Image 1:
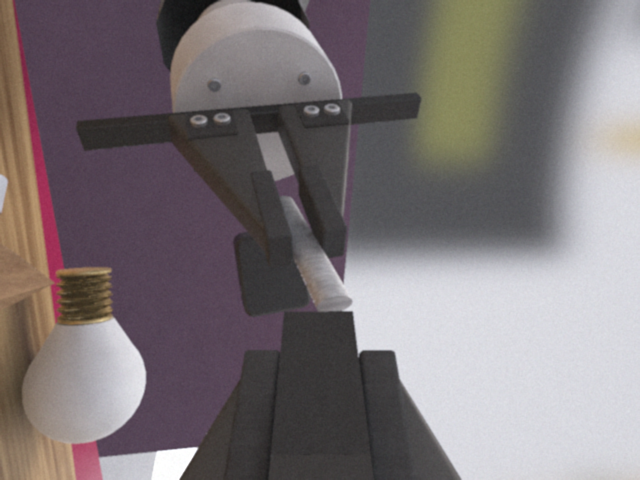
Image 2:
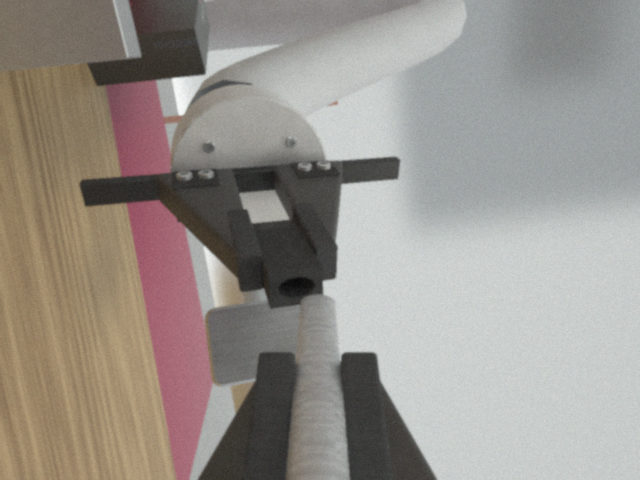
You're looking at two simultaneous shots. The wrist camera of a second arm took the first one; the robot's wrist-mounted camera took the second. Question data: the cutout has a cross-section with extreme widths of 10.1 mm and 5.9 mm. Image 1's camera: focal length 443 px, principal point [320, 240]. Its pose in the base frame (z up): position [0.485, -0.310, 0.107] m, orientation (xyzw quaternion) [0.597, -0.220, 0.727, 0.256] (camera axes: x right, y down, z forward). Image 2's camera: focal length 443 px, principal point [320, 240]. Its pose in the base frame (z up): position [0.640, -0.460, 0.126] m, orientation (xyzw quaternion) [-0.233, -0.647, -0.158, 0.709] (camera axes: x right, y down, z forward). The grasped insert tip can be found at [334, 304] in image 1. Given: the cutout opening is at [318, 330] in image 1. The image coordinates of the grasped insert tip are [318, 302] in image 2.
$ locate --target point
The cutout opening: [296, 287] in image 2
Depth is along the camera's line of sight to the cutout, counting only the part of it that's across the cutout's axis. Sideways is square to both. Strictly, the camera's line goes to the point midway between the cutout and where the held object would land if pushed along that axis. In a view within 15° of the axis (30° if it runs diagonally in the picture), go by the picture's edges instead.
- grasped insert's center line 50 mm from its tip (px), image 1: [290, 220]
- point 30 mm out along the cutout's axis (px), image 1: [317, 258]
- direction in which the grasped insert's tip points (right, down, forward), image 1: [0.26, 0.43, -0.86]
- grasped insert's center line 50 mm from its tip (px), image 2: [317, 458]
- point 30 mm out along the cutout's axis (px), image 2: [326, 353]
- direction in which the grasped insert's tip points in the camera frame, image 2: [0.00, -0.32, 0.95]
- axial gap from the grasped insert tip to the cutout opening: 8.0 mm
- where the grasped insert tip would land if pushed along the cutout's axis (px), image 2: [310, 288]
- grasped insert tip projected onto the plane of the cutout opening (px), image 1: [336, 327]

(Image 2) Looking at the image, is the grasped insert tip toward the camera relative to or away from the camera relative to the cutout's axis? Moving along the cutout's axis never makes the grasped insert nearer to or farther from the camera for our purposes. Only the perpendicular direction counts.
away

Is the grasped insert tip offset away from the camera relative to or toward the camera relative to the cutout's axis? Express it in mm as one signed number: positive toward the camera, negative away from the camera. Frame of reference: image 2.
-2.2

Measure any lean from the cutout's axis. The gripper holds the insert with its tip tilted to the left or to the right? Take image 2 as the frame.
The tip is tilted to the right.

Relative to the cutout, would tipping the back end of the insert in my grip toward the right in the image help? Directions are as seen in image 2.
Yes

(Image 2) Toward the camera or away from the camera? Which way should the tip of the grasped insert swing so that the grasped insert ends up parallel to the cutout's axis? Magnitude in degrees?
toward, 8 degrees

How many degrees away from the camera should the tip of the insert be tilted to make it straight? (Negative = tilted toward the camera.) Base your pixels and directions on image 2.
-8°

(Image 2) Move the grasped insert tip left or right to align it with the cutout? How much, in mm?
left, 3.3 mm

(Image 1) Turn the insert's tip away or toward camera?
away
